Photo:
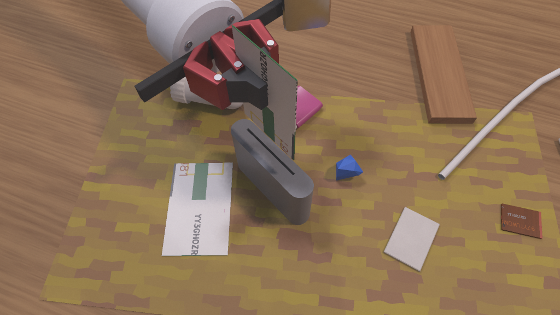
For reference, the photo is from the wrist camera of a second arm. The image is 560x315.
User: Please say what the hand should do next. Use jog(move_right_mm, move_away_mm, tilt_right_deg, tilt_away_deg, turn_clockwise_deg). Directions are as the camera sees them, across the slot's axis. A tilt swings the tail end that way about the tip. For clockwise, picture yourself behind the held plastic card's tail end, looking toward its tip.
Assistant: jog(0.1, -0.1, 0, 0, 0)
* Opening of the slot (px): (269, 150)
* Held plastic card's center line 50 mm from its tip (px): (265, 93)
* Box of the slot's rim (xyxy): [246, 128, 294, 174]
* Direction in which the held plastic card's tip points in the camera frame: [0.01, 0.49, 0.87]
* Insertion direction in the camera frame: [0.01, 0.49, 0.87]
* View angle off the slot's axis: 30°
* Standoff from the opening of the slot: 21.4 mm
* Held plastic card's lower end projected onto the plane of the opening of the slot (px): (269, 150)
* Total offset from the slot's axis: 0.1 mm
